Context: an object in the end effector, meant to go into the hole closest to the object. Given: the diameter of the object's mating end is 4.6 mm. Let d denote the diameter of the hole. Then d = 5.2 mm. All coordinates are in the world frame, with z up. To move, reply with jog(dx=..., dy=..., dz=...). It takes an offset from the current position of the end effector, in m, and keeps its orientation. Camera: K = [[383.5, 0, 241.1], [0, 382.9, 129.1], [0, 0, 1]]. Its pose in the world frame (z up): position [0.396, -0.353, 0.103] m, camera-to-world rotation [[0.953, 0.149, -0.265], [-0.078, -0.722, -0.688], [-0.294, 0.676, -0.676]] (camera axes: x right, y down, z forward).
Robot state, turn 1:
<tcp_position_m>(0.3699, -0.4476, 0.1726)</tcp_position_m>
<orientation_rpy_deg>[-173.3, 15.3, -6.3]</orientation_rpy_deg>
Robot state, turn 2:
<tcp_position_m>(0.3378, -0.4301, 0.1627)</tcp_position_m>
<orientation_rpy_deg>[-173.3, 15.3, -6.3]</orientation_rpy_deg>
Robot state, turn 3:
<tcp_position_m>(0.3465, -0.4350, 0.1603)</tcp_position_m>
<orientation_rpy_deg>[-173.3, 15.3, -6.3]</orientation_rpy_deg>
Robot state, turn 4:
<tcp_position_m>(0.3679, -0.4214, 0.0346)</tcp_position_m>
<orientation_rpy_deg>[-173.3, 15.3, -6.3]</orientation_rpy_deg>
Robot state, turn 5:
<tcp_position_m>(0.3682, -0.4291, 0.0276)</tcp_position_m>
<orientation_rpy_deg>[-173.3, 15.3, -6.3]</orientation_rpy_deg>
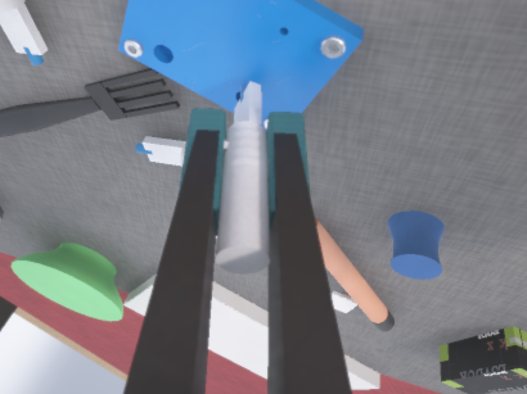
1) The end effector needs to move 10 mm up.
jog(dx=0.0000, dy=0.0000, dz=0.0100)

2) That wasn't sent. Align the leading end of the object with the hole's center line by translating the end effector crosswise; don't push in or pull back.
jog(dx=-0.0024, dy=-0.0053, dz=0.0000)
